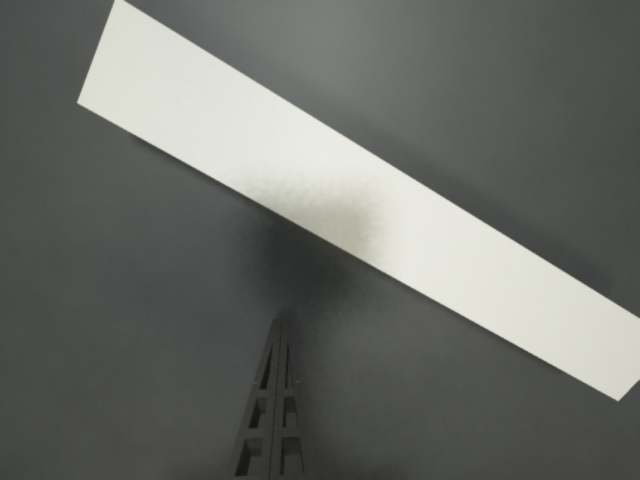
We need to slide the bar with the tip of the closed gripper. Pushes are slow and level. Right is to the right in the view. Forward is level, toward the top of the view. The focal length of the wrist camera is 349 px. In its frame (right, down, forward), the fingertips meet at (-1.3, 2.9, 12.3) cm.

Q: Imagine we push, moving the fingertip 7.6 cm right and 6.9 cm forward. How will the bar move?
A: It slides, and turns clockwise by about 20° (seen from above).

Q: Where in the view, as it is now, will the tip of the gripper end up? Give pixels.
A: (528, 117)
